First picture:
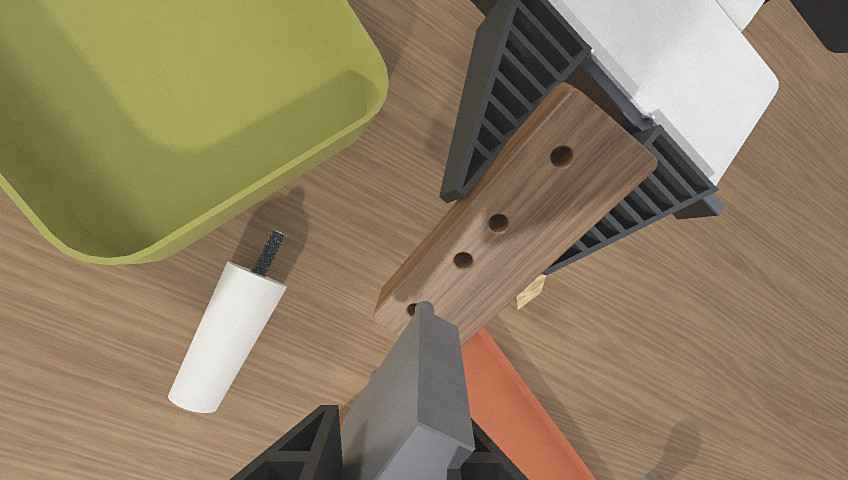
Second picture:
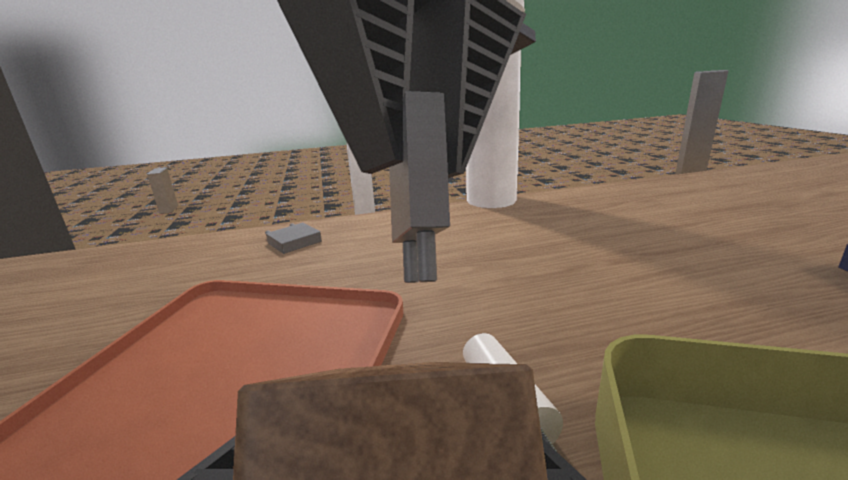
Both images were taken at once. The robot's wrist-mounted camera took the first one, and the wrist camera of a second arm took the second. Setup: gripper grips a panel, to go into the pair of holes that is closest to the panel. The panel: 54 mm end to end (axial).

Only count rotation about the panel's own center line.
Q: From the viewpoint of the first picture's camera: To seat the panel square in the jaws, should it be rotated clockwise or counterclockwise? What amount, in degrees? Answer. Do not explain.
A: Counterclockwise, 31 deg

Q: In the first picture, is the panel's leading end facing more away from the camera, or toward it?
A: Away

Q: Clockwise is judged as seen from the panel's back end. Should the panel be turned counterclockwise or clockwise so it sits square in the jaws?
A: Counterclockwise

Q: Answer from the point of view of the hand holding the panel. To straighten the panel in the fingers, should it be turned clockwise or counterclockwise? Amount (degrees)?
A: Counterclockwise, 31 deg

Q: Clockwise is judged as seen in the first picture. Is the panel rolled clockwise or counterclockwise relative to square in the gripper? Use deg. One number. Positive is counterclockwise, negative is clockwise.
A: -31
